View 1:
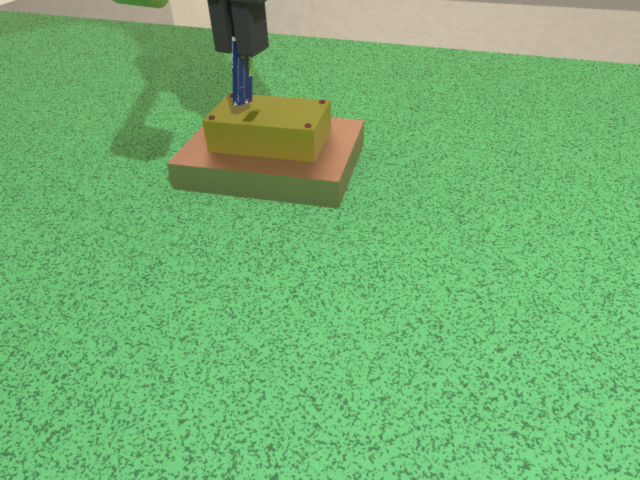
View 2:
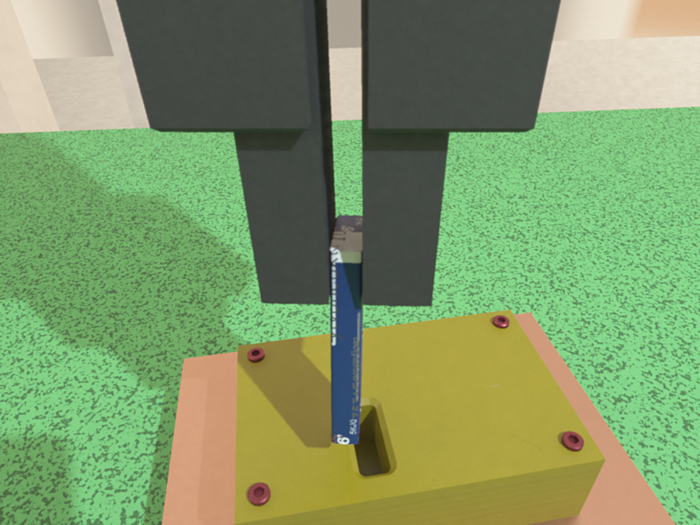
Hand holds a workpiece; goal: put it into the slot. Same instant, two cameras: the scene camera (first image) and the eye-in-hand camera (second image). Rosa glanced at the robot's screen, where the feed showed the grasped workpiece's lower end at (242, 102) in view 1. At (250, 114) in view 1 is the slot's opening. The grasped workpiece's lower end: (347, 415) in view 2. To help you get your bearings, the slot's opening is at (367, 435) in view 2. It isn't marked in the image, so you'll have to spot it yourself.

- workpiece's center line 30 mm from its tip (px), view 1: (242, 61)
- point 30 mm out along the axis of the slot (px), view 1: (245, 75)
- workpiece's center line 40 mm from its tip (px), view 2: (348, 262)
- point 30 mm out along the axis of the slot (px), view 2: (367, 350)
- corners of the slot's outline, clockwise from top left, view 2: (346, 404), (374, 400), (392, 469), (360, 474)
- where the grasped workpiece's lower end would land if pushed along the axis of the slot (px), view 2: (348, 438)
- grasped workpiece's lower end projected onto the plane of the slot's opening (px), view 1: (244, 114)
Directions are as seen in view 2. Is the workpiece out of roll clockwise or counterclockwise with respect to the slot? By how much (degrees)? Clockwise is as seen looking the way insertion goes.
clockwise, 12°
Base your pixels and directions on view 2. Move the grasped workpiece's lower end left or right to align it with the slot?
right
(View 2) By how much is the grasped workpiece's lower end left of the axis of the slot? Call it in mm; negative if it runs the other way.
4.9
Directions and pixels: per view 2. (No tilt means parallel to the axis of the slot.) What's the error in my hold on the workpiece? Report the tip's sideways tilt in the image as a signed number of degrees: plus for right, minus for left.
-2°
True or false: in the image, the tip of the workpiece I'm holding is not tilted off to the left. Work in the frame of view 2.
False
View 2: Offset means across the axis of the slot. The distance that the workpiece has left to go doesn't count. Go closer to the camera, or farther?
Farther.
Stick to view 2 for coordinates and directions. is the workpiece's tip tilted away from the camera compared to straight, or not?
no
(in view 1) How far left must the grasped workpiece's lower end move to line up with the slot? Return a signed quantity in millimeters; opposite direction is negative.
-4.6
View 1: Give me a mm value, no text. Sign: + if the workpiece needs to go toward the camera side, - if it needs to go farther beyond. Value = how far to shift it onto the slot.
1.9
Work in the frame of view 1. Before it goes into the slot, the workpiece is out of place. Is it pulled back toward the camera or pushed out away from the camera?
Pushed out
